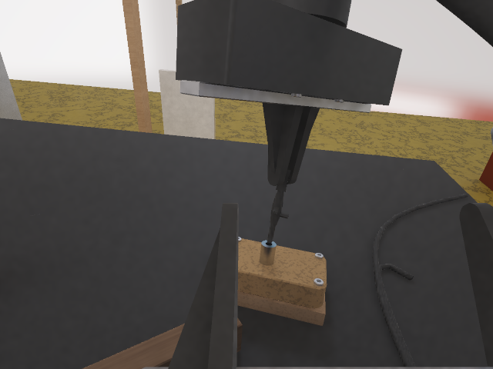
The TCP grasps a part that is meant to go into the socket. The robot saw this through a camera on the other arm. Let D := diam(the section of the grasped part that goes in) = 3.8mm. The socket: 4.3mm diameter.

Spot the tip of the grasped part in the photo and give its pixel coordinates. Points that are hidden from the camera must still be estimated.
(269, 241)

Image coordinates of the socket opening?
(268, 243)

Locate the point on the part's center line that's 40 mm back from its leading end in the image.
(280, 190)

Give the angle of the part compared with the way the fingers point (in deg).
10.3 deg

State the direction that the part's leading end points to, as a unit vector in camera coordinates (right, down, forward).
[-0.15, 0.88, 0.46]

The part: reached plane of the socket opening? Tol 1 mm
Yes

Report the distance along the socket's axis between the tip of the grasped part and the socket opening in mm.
1.0 mm

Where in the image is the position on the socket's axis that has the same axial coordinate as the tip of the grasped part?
(269, 242)

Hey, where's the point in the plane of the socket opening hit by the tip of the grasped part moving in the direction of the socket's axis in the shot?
(269, 242)

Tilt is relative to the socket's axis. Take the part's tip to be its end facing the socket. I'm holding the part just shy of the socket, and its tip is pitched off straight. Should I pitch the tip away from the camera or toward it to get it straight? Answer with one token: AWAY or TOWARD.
TOWARD

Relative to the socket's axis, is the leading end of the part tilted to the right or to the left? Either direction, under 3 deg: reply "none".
Left
